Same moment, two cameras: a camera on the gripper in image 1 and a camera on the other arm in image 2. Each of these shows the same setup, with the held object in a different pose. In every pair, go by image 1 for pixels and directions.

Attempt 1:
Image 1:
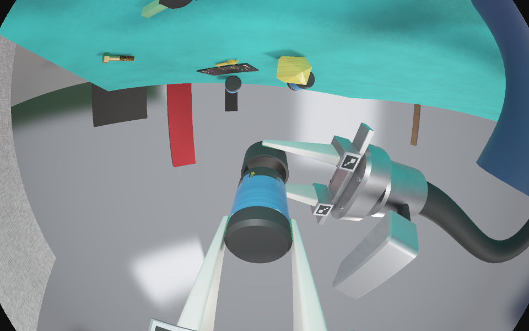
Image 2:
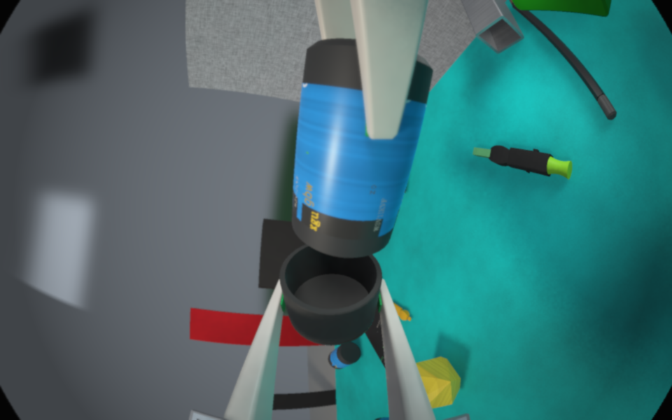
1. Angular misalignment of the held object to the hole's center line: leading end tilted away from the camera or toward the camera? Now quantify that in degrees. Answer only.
Away, 8°

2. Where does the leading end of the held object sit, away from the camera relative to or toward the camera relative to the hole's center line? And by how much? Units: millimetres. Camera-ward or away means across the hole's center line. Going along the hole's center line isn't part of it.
Toward, 4.1 mm

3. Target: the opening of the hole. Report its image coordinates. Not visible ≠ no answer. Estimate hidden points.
[264, 175]

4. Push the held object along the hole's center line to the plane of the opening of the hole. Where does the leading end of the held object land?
[262, 171]

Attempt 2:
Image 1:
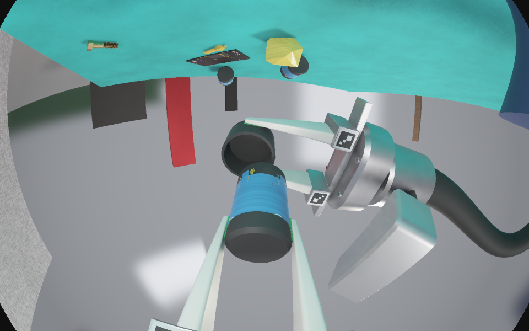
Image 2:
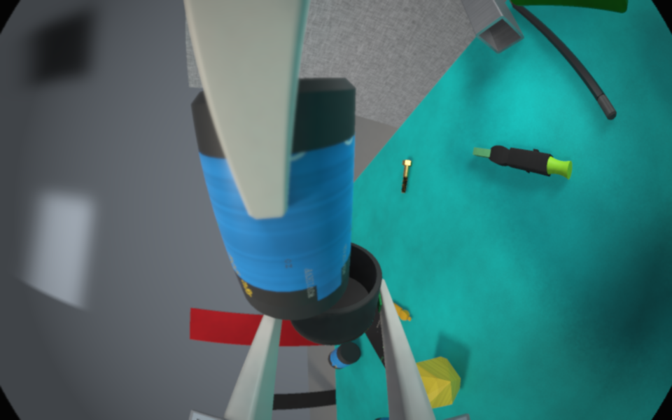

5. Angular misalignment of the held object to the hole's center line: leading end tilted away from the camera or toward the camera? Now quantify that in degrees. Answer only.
0°

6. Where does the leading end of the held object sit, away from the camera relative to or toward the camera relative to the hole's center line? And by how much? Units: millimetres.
Away, 11.4 mm

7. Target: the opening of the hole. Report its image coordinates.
[247, 156]

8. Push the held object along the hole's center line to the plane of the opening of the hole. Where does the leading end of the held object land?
[262, 172]

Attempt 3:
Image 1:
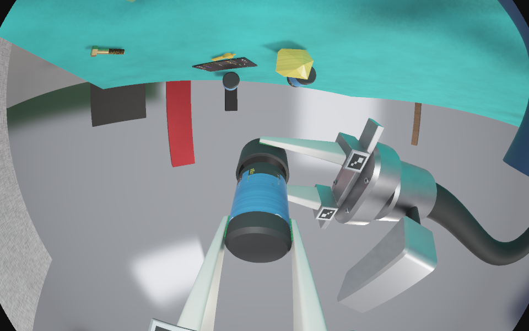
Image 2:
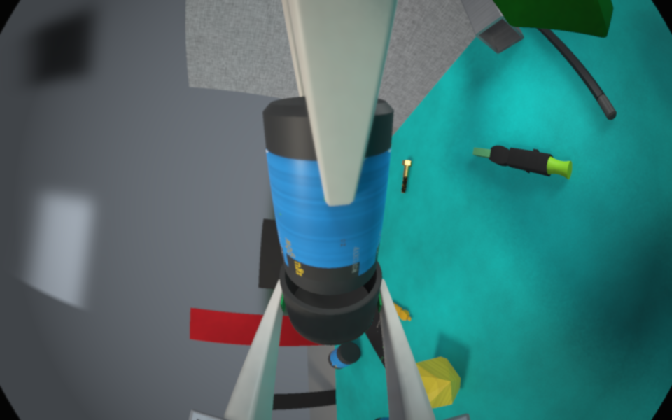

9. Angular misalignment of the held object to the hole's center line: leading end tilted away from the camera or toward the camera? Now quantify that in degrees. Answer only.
0°

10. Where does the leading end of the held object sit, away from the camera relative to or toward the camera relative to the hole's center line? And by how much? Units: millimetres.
0.0 mm

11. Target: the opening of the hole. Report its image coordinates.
[262, 176]

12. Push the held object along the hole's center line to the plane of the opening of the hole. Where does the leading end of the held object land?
[262, 176]

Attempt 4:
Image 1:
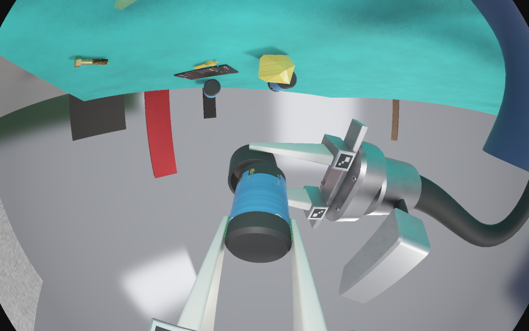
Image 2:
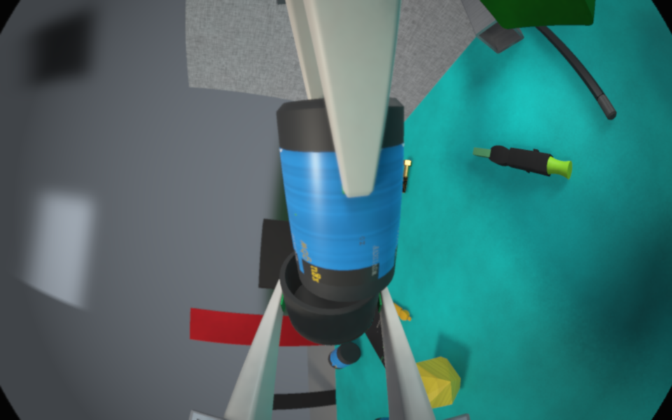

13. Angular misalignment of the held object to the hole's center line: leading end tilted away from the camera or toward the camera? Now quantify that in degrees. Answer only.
Toward, 1°

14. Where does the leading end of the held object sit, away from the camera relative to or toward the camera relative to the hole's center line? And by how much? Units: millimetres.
Toward, 4.2 mm

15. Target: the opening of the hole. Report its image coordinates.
[254, 182]

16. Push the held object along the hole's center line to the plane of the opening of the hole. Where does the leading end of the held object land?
[261, 176]
